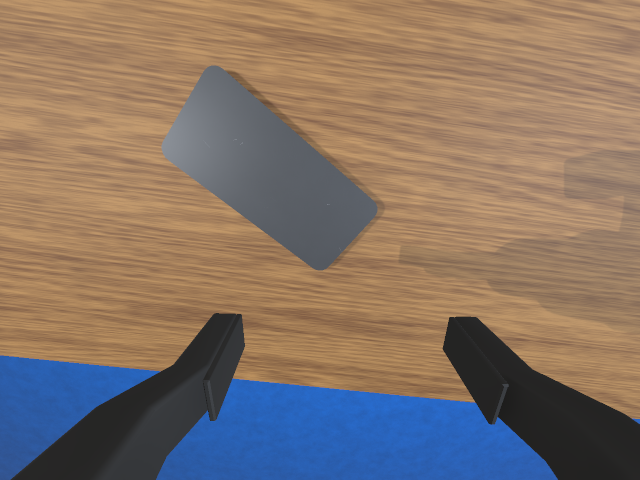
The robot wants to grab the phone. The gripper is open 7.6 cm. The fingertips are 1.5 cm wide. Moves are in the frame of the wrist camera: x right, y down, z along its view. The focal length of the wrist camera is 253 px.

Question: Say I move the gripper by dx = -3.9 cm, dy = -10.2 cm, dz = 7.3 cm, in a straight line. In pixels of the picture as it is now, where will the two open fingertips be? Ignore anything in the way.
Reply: (218, 137) and (332, 138)

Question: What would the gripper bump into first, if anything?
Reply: Nothing

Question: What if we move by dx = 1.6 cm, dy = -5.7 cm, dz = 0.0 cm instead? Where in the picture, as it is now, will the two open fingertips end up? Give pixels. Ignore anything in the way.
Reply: (285, 180) and (486, 183)

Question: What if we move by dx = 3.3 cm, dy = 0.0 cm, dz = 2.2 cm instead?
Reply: (329, 313) and (493, 315)
